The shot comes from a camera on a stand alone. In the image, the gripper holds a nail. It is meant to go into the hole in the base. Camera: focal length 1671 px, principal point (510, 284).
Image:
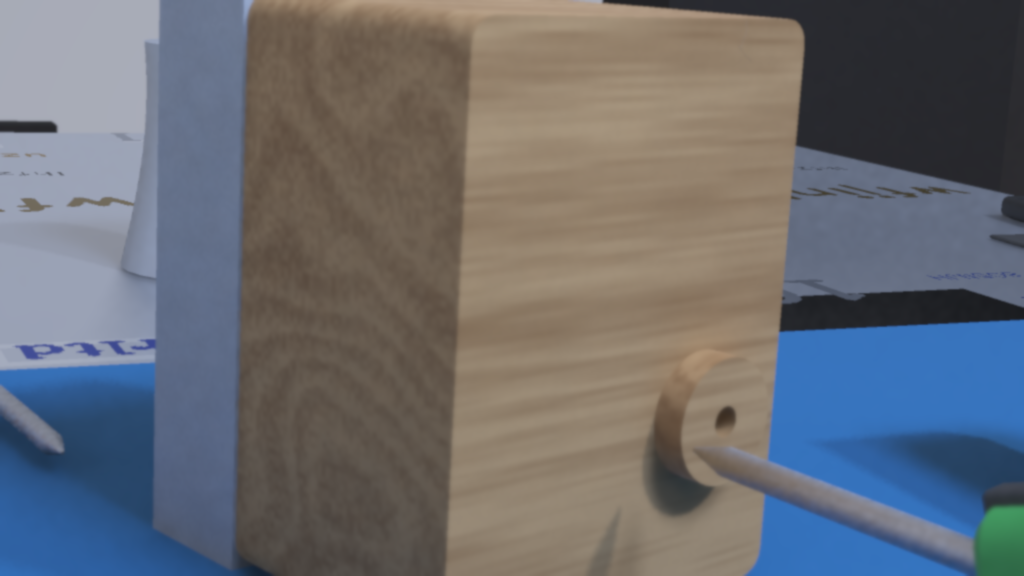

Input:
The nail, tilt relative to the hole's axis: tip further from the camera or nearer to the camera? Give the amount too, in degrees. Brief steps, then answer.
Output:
If it were straight, the nail would be seen about 52° from end-on
It's seen about 47° from end-on
Its back end leans 52 - 47 = 5° nearer to the camera, so its tip points further from the camera
Answer: 5 degrees further
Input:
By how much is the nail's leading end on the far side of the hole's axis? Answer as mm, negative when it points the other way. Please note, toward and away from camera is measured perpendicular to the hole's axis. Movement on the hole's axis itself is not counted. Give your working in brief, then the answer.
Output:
Tip at (694, 449), hole at (725, 421)
Gap along the axis ≈ 4.1 mm
Pushed straight in, it lands at (669, 441)
Its miss has a component of 47.4 px nearer to the camera
Scale that way ≈ 4.88 px/mm
Offset = 47.4 / 4.88 = 9.7 mm
Answer: -9.7
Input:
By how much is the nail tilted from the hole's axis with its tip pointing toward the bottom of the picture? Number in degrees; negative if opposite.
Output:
-2
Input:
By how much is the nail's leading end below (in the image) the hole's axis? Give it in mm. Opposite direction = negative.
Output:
4.5
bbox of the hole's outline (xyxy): [715, 406, 736, 437]
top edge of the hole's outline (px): (730, 406)
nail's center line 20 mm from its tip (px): (814, 496)
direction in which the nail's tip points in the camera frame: [-0.60, -0.19, 0.78]
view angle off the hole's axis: 53 degrees
